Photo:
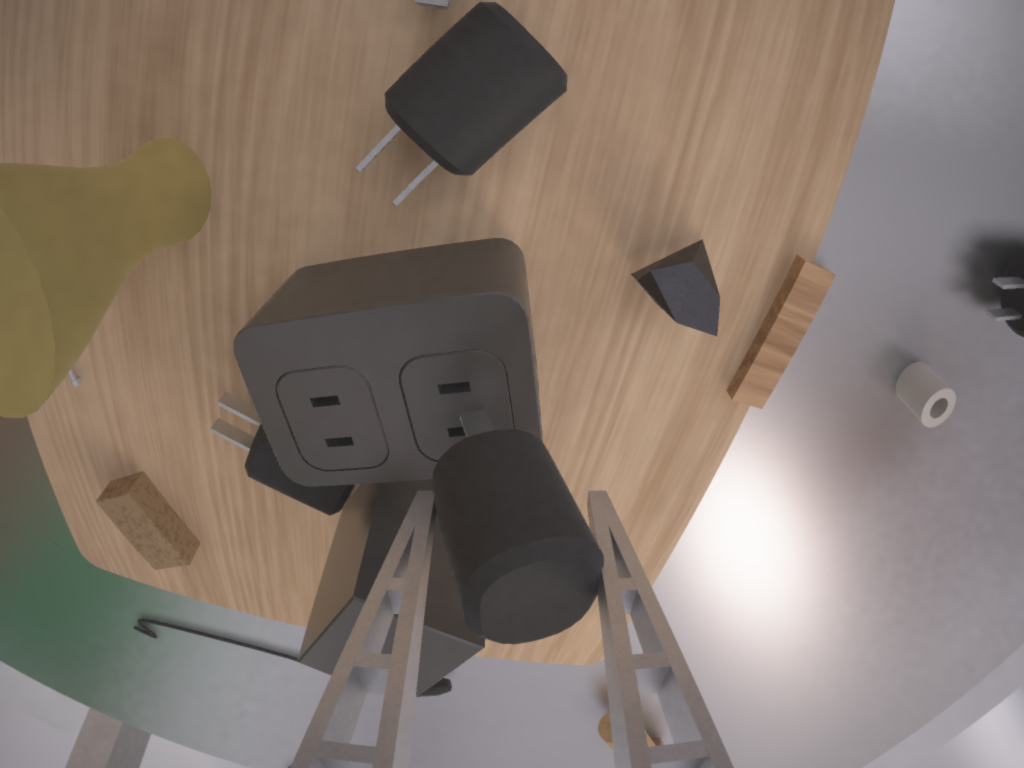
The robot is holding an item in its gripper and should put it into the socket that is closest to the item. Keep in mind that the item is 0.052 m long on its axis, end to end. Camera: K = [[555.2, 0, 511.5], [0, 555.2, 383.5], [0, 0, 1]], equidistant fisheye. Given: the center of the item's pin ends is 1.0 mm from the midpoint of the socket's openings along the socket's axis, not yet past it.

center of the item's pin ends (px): (473, 433)
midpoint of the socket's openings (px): (458, 410)
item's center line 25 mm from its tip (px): (499, 502)
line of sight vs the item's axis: 38.7°
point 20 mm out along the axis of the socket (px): (451, 463)
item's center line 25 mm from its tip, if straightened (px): (467, 504)
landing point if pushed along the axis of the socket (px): (473, 431)
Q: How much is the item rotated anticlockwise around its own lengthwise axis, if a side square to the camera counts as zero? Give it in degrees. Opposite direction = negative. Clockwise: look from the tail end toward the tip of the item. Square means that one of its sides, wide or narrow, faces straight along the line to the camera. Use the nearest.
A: -13.6
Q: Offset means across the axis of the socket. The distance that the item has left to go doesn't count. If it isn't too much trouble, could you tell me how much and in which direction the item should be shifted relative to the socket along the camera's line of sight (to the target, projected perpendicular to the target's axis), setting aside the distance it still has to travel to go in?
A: 5.9 mm toward the camera
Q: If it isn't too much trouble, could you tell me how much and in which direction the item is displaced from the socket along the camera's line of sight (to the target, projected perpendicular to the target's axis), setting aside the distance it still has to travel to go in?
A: 5.9 mm away from the camera
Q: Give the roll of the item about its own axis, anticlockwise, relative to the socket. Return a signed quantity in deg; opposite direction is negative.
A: -6.5
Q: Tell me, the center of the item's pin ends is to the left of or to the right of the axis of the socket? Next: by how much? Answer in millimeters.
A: 4.2 mm right
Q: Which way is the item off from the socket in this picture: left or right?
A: right
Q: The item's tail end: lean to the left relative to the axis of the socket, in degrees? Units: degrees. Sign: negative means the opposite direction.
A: -15.6
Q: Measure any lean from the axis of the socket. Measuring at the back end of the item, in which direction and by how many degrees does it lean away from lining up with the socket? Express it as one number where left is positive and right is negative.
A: -15.6°
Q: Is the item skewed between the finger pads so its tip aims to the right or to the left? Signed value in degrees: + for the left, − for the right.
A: 15.8
